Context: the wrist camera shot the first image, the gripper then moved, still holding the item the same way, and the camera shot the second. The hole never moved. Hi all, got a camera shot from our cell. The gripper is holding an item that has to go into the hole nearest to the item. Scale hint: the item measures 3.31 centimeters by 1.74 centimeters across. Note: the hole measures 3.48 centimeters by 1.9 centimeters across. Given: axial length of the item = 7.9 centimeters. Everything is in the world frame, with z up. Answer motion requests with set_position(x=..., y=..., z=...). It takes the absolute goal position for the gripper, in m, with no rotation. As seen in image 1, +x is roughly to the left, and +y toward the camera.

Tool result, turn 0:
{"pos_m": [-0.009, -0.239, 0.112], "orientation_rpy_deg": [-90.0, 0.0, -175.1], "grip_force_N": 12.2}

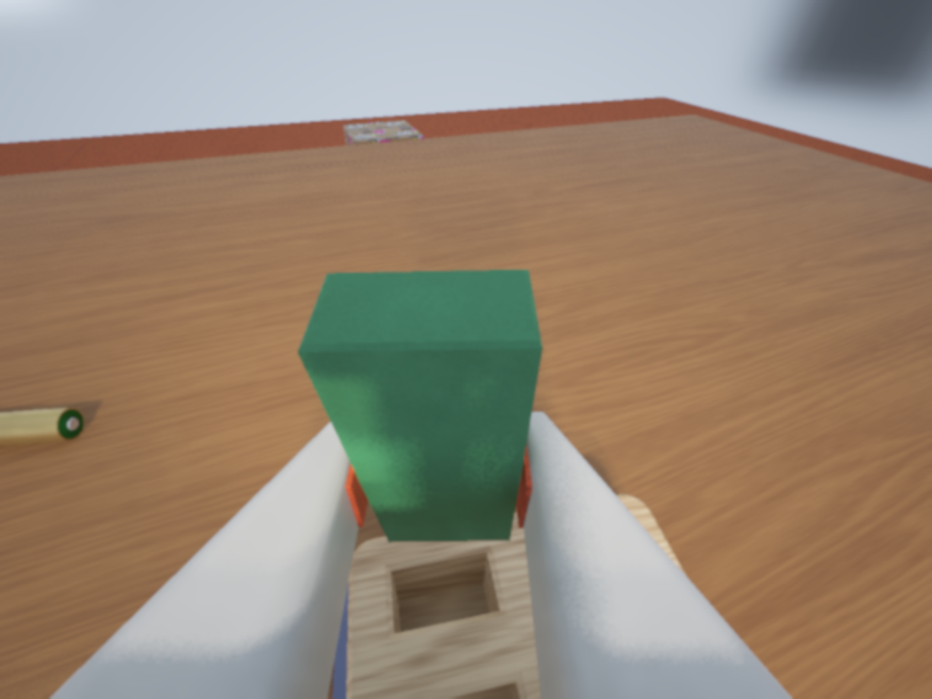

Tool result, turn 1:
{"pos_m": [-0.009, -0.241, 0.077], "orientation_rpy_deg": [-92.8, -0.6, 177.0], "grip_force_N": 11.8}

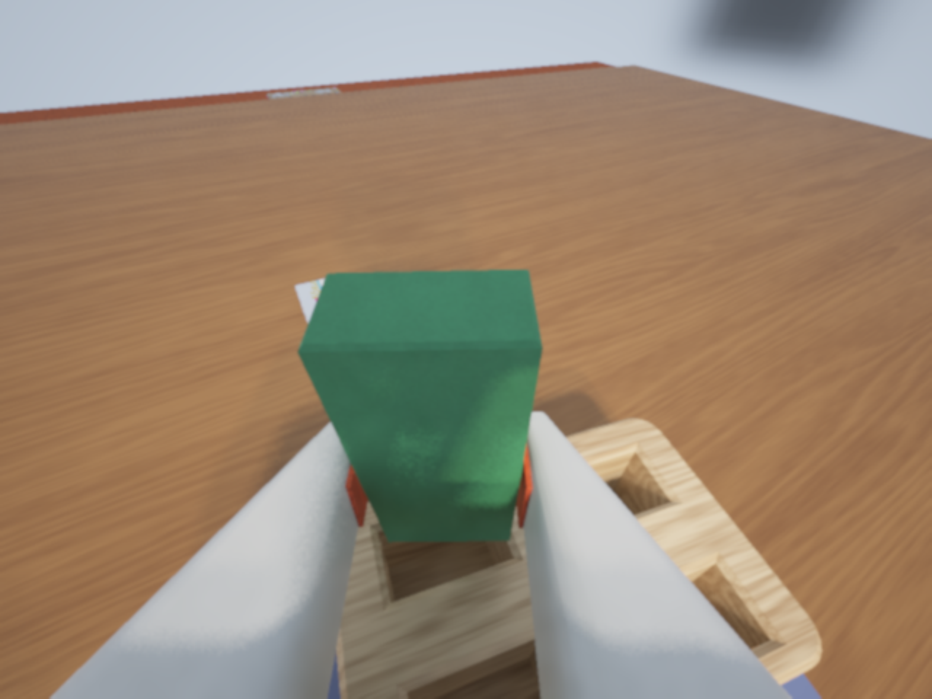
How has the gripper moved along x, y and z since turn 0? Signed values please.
[0.000, -0.002, -0.035]
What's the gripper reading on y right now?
-0.241 m
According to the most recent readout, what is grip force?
11.8 N
